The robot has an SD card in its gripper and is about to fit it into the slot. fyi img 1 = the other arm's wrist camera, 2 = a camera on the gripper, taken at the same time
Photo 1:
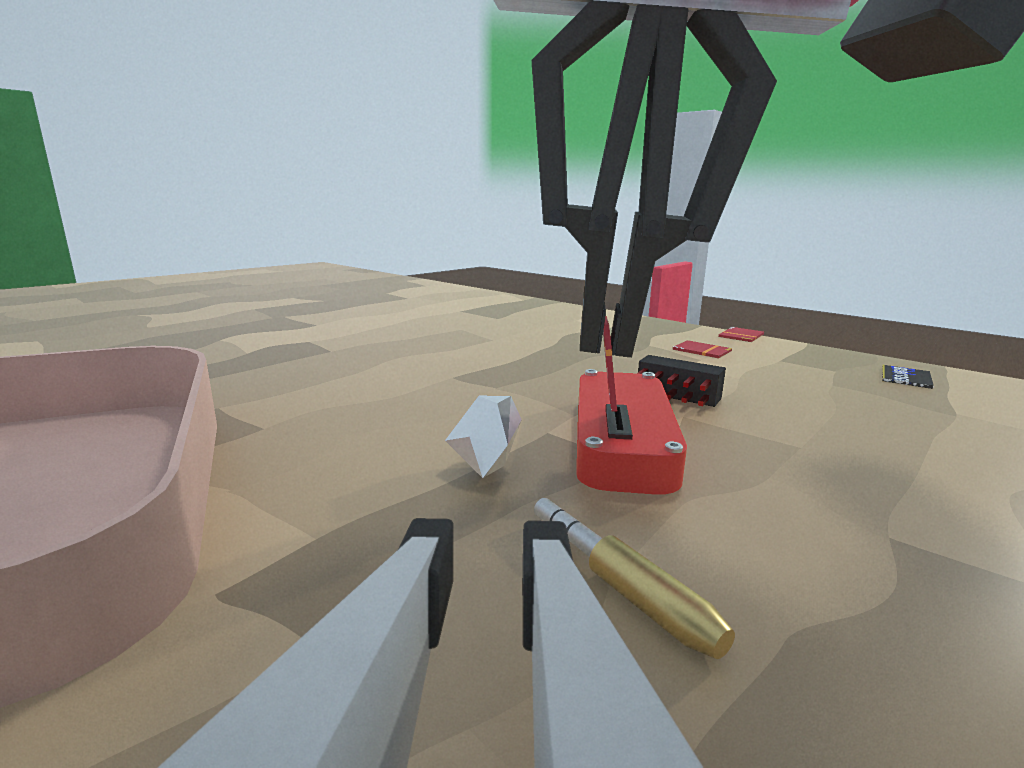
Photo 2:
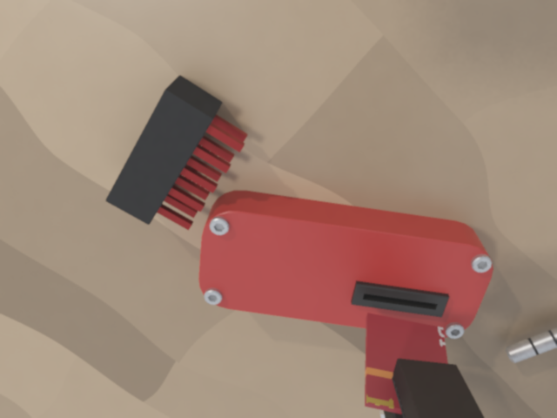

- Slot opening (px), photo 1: (618, 417)
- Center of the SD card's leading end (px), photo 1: (612, 402)
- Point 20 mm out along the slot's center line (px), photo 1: (622, 368)
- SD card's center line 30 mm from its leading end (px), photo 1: (605, 325)
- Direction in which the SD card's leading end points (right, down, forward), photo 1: [0.13, 0.97, 0.22]
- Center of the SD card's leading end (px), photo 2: (404, 321)
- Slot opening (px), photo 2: (400, 301)
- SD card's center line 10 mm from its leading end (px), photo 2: (405, 347)
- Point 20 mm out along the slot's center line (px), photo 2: (411, 345)
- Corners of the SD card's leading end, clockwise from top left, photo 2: (367, 312), (443, 327), (440, 331), (366, 316)
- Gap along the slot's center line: 6.5 mm
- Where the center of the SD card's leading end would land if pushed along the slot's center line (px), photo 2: (400, 308)
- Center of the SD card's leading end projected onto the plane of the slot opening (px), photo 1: (611, 418)
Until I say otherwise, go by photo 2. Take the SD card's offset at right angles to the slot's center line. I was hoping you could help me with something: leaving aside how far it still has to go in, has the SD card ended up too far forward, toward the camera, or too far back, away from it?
back
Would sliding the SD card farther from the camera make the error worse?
Yes
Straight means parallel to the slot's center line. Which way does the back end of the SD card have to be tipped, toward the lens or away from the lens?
Toward the lens
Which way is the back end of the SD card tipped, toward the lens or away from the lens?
Away from the lens
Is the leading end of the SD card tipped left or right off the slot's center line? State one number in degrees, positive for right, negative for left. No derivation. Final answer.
8
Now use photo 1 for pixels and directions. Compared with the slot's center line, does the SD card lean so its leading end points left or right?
Right
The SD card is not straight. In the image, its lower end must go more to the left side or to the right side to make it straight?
left
